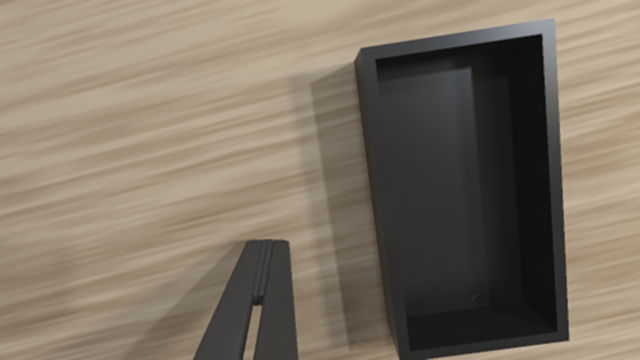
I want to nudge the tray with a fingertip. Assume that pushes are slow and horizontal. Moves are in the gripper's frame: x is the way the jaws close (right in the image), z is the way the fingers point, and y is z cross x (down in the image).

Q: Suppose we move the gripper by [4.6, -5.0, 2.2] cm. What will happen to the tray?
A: It slides, and turns clockwise by about 20° (seen from above).

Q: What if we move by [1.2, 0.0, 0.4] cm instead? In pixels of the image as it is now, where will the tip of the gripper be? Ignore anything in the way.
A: [299, 238]

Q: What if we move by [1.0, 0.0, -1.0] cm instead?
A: [291, 263]
